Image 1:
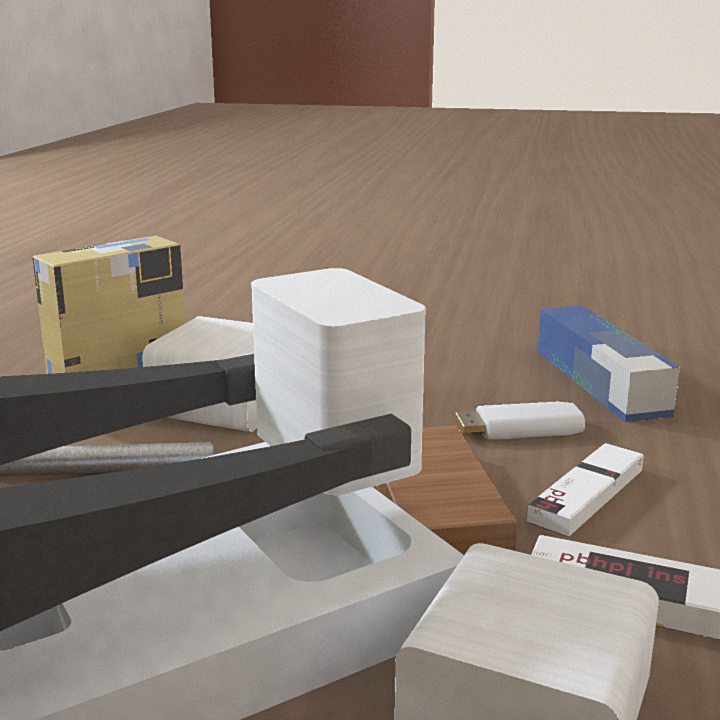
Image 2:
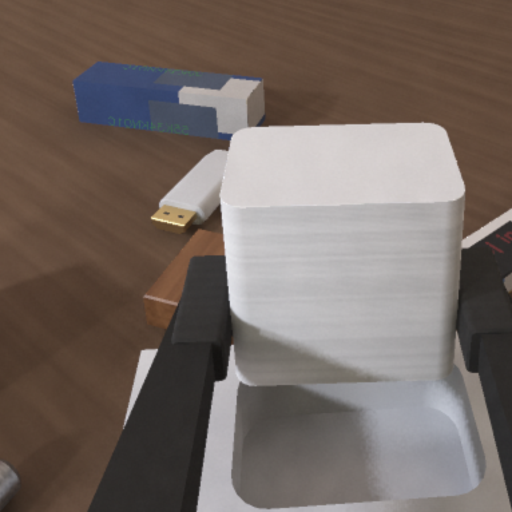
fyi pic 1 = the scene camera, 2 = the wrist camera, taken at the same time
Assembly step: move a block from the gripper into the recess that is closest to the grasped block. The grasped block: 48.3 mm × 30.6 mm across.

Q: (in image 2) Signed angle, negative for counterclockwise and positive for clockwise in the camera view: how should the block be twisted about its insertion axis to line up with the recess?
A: -2°

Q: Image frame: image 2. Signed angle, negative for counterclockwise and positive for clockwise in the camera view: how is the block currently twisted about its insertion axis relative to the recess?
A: 2°

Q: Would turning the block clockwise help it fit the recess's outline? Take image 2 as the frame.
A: No.

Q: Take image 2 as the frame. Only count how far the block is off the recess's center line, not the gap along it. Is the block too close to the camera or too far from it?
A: Too far

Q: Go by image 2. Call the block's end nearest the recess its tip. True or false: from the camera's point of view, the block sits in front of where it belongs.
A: False

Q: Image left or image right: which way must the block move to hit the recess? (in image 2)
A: Image right

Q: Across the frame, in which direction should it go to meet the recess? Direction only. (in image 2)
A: right
